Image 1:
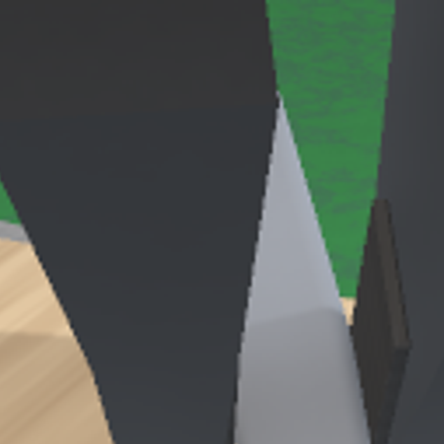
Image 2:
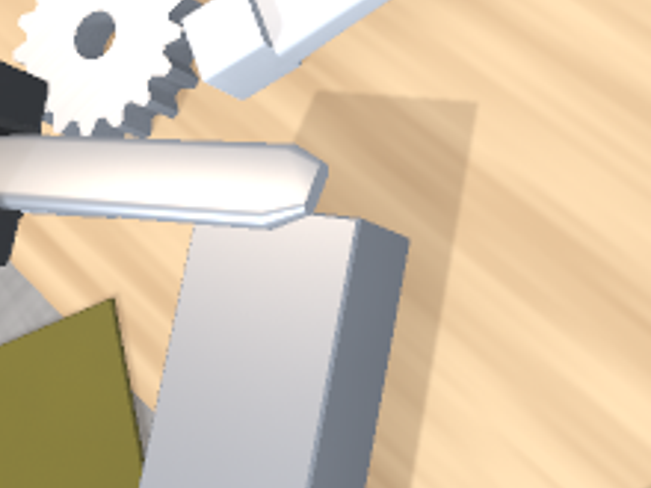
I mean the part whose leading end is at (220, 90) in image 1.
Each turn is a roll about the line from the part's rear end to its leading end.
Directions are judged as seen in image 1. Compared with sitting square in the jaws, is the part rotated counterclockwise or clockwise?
Counterclockwise

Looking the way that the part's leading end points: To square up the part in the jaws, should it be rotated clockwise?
Yes

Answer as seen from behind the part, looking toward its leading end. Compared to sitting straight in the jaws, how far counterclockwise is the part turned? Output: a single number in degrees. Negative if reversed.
17
